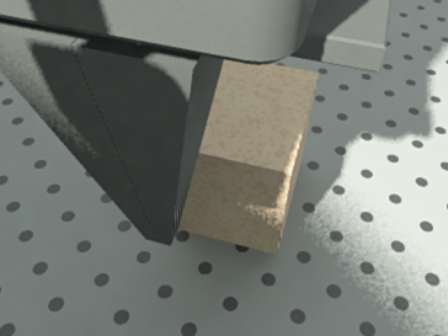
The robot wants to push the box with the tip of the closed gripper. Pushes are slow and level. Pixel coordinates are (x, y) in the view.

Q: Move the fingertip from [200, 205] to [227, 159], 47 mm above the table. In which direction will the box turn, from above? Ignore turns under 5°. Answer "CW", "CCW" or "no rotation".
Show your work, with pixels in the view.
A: In the view, it goes mostly up.
The center of mass is at [245, 153]. Projected to the push's height, it's at [246, 122].
The push's line passes through the center of mass.
Pushing up, through the center of mass, slides it with almost no turn.
Answer: no rotation
